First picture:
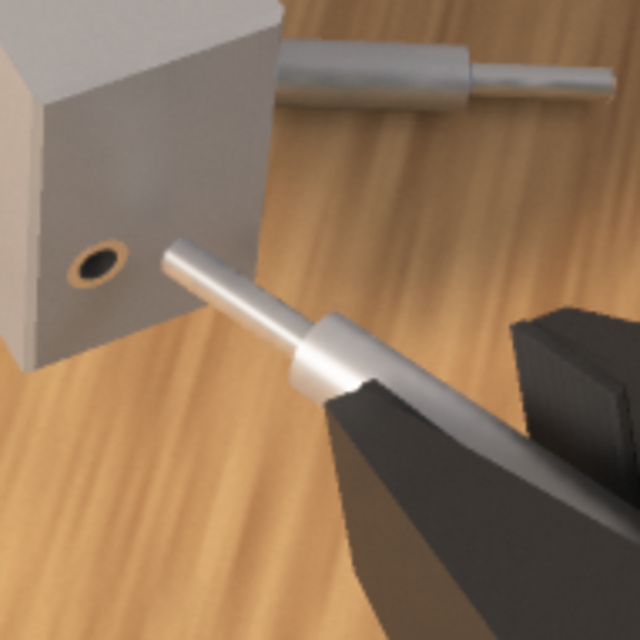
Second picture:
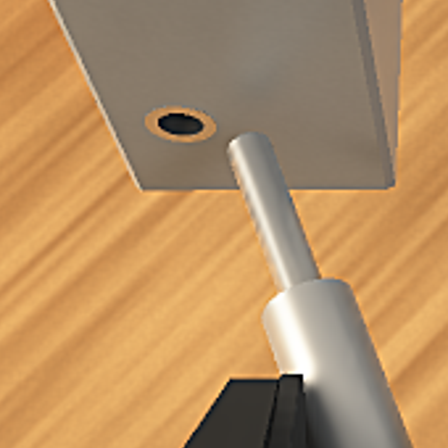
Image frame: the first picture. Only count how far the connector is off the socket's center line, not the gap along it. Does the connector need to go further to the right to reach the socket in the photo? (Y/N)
N
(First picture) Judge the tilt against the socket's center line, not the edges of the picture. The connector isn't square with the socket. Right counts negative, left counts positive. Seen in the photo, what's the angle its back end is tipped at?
-21°
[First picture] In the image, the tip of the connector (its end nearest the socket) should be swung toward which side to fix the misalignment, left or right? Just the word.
right
